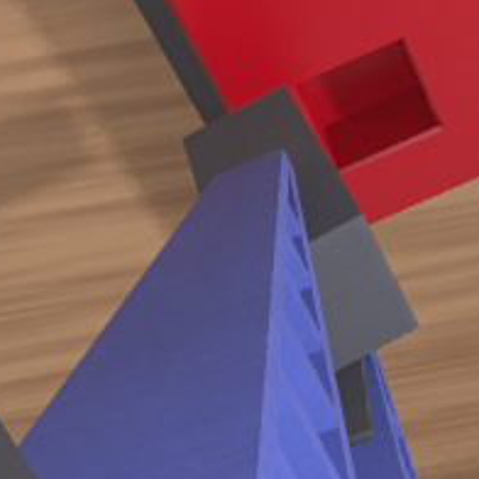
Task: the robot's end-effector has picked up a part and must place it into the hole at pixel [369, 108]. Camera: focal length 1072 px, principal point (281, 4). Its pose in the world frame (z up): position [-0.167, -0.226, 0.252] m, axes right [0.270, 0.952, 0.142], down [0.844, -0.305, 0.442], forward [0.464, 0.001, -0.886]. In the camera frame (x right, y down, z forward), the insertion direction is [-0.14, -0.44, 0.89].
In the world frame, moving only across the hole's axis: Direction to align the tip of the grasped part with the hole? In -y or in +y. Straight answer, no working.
+y
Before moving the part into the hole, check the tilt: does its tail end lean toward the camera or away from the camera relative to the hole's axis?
Toward
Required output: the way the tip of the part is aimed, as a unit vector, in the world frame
[0.14, -0.11, -0.98]
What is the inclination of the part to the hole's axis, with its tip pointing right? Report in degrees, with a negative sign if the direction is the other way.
-6
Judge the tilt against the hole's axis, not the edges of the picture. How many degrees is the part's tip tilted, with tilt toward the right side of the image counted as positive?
-6°
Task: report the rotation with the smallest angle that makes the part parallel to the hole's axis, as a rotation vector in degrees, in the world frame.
[7, 8, 0]
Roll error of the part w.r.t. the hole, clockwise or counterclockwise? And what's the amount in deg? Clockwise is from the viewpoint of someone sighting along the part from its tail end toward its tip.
0°
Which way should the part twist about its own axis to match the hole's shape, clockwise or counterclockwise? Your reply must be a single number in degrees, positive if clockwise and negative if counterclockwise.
0
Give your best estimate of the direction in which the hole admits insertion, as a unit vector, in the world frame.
[0.00, 0.00, -1.00]
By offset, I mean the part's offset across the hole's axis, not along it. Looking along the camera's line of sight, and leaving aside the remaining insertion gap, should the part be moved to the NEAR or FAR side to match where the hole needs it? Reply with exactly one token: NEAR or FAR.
FAR
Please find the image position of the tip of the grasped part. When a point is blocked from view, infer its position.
(256, 155)
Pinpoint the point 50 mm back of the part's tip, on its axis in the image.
(308, 267)
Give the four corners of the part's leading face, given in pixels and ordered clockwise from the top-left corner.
(188, 138), (280, 89), (322, 171), (233, 218)
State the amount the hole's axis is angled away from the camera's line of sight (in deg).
34°
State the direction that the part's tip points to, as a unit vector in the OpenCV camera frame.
[-0.21, -0.28, 0.94]
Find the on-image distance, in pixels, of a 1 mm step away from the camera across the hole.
3.4
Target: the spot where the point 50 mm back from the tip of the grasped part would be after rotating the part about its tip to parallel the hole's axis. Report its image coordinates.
(289, 308)
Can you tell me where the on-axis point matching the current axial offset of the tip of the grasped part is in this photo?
(384, 146)
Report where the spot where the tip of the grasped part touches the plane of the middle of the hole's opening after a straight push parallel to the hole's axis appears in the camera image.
(248, 116)
